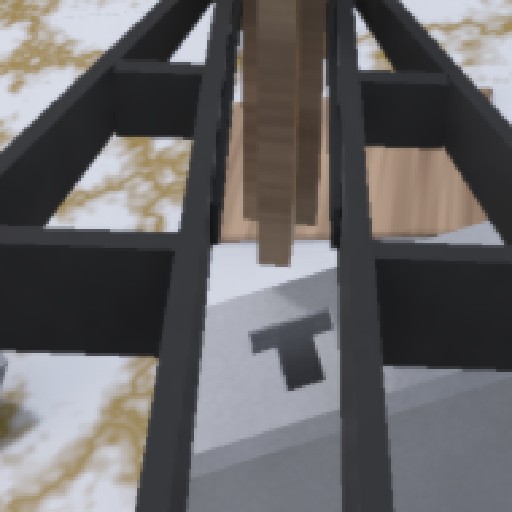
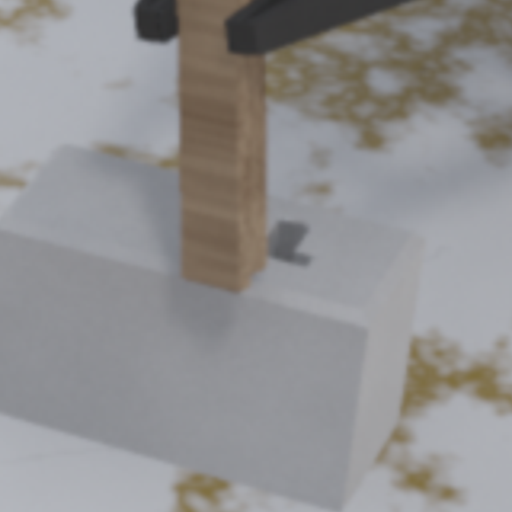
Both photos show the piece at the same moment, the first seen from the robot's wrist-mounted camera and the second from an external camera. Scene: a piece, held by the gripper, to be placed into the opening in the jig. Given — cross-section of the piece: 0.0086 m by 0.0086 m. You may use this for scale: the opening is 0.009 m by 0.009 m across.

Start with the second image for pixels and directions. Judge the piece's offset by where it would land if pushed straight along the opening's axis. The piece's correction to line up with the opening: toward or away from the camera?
Away
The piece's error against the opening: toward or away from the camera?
Toward
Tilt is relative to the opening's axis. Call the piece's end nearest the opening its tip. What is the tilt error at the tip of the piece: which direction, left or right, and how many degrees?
Right, 7°
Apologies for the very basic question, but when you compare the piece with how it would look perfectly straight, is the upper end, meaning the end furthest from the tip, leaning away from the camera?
Yes
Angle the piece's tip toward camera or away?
away
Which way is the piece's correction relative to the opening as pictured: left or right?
Right
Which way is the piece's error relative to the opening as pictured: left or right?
Left
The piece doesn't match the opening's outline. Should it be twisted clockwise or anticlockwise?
anticlockwise
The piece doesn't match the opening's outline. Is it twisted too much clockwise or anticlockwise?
clockwise
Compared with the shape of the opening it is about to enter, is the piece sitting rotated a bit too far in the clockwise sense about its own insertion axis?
Yes
